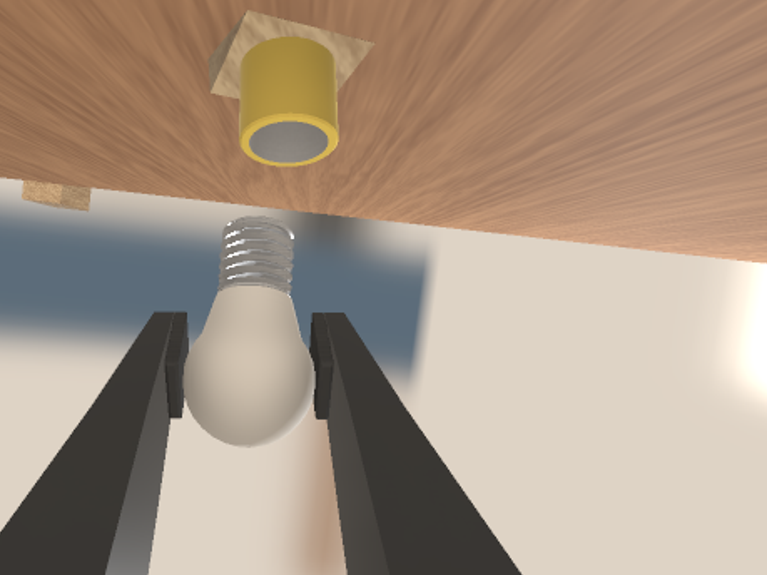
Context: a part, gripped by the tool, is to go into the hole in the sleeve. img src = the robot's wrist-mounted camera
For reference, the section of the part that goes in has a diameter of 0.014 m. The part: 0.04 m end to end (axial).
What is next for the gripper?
Tilt the part's tail end 3 degrees right and 6 degrees away from the camera, pivoting on its leading end. Shift the part 5.8 mm right and 6.4 mm toward the camera. Then slide it straight in.
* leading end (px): (258, 232)
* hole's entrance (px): (288, 143)
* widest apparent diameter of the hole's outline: 79 px
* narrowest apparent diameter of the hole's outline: 42 px
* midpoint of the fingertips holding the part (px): (249, 338)
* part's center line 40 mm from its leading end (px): (245, 445)
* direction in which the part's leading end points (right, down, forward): [0.05, -0.93, 0.37]
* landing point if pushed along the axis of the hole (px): (258, 160)
